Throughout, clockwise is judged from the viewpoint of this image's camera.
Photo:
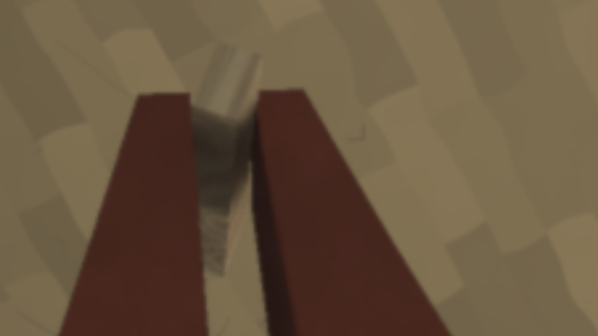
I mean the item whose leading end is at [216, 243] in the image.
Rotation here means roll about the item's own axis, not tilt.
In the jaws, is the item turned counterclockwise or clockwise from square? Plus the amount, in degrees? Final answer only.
22° clockwise

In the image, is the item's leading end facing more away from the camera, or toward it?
Away

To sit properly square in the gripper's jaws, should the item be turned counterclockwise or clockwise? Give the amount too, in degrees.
22° counterclockwise
